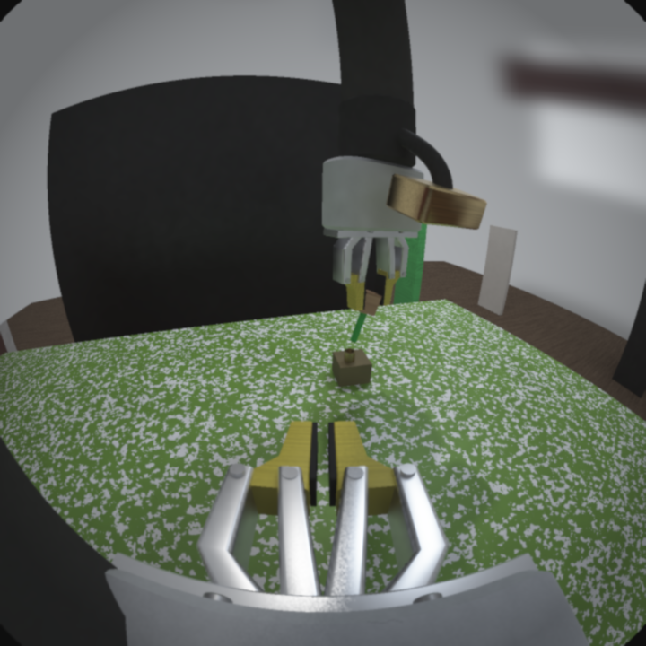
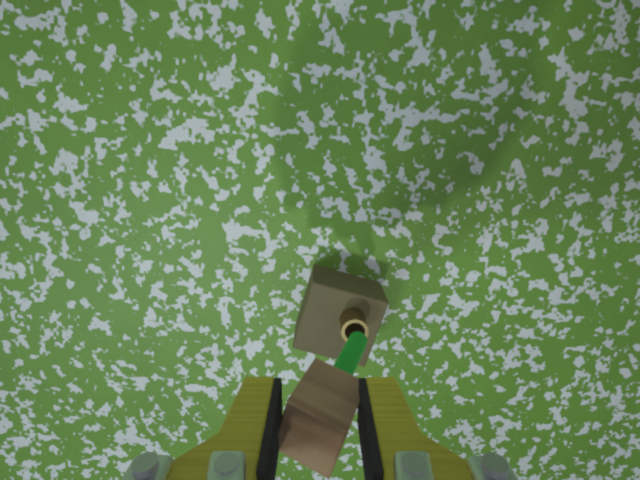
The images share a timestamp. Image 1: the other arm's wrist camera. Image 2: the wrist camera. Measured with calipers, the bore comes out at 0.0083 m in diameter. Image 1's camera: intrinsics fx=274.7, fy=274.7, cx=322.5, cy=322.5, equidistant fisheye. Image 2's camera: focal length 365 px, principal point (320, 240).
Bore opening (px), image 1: (349, 350)
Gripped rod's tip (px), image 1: (352, 341)
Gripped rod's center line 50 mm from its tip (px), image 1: (370, 293)
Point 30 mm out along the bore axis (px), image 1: (351, 323)
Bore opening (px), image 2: (354, 332)
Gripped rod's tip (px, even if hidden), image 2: (359, 338)
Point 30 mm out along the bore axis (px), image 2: (363, 377)
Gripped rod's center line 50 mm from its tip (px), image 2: (310, 436)
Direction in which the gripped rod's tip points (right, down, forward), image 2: [0.33, -0.23, 0.91]
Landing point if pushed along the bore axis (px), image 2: (355, 322)
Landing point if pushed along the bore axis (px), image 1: (352, 352)
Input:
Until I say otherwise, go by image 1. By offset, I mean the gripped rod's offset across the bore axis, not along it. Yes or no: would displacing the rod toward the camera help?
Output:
No
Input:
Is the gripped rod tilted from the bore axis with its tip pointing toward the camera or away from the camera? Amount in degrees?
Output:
Toward, 11 degrees
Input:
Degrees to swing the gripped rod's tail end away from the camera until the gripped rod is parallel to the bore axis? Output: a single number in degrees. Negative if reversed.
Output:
-11
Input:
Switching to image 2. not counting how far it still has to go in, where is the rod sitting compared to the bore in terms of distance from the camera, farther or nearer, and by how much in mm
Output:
nearer, 4.2 mm
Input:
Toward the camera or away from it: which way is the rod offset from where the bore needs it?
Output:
Toward
